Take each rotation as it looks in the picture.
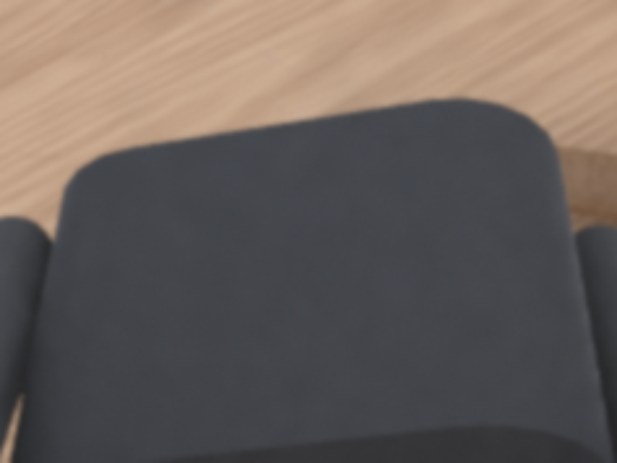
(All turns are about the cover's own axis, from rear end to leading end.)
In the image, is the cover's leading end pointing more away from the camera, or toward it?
away

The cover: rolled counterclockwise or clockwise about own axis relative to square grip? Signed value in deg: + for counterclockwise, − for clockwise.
+15

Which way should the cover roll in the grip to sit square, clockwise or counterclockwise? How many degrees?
15 degrees clockwise
